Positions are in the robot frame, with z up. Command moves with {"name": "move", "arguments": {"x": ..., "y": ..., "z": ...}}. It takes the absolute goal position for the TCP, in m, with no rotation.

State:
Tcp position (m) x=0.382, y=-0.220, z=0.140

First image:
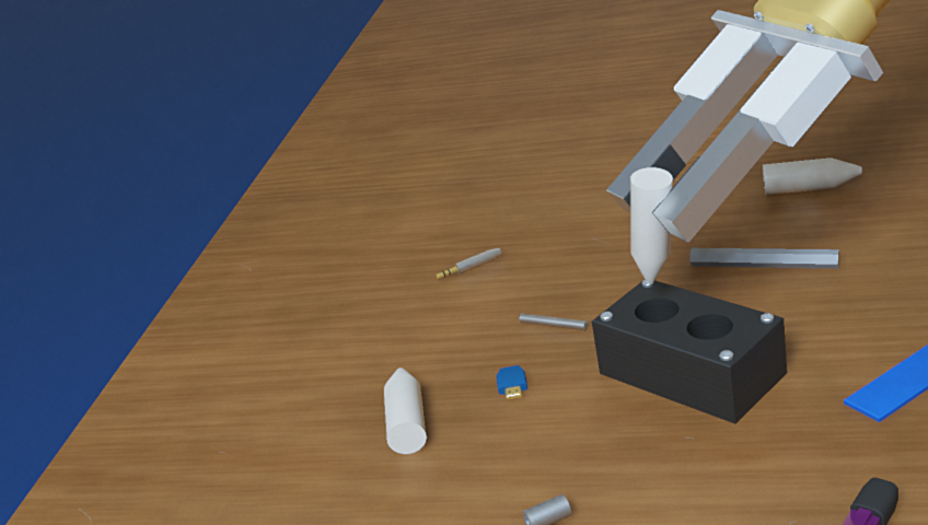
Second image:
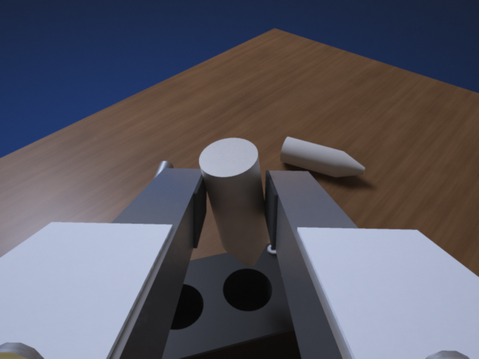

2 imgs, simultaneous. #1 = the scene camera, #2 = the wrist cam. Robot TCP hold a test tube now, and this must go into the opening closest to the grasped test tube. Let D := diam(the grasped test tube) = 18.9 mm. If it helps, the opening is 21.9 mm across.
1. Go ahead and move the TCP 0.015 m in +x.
{"name": "move", "arguments": {"x": 0.397, "y": -0.220, "z": 0.140}}

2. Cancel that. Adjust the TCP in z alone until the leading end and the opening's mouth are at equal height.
{"name": "move", "arguments": {"x": 0.382, "y": -0.220, "z": 0.122}}
